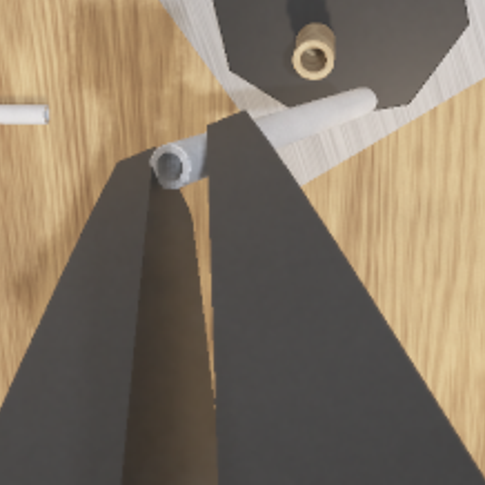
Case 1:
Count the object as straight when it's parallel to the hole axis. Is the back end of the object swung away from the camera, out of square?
No

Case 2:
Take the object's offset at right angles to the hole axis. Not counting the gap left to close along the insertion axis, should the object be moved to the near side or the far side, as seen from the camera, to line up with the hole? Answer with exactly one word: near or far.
near

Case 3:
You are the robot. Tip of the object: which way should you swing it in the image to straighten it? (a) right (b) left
b

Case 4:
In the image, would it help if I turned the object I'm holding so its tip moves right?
No

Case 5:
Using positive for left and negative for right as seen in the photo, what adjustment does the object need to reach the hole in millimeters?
+15.4 mm

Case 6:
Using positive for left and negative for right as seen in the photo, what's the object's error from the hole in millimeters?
-15.4 mm
